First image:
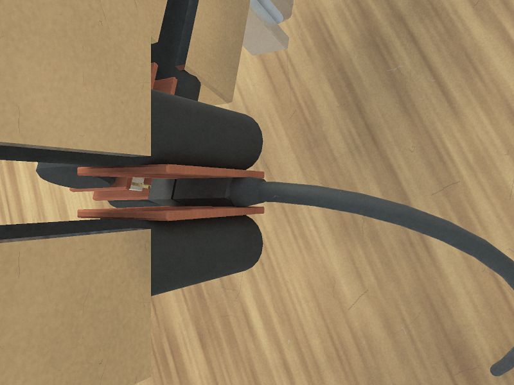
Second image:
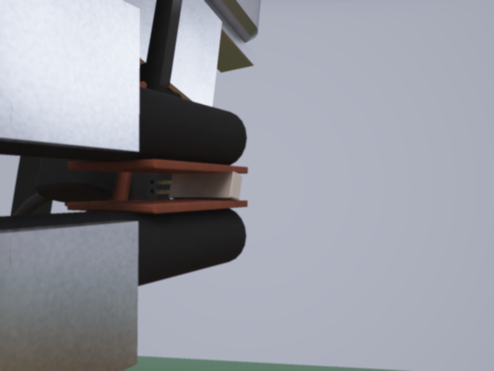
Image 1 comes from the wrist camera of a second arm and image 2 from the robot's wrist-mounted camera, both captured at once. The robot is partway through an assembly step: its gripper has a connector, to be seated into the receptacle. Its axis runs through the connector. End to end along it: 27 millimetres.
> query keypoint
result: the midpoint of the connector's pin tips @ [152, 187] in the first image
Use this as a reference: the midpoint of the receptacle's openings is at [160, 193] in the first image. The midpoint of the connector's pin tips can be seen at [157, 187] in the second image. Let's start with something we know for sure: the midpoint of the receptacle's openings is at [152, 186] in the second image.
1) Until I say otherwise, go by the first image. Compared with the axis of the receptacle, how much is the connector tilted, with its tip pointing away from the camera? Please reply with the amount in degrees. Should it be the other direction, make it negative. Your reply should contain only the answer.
-3
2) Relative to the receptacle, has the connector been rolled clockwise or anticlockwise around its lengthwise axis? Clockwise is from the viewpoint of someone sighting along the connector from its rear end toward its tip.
Clockwise
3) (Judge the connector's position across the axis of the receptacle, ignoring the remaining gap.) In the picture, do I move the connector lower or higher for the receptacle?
Move it lower in the picture.
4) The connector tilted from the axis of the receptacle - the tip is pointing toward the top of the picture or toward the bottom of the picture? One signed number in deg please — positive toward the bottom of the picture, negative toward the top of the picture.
11
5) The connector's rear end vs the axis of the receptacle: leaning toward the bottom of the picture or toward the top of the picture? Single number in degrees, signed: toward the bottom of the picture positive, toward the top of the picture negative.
-11
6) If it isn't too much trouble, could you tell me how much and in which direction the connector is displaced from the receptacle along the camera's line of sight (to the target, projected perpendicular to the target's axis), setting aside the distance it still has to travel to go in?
0.7 mm away from the camera
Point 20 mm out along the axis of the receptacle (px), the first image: [105, 195]
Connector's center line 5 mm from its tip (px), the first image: [139, 184]
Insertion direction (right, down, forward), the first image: [0.84, -0.03, -0.54]
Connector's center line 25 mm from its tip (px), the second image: [229, 186]
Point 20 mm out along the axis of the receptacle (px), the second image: [215, 187]
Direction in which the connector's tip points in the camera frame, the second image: [-0.78, 0.01, 0.63]
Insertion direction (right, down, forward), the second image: [-0.88, 0.00, 0.47]
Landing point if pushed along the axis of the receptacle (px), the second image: [148, 187]
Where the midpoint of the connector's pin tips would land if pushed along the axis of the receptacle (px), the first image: [162, 187]
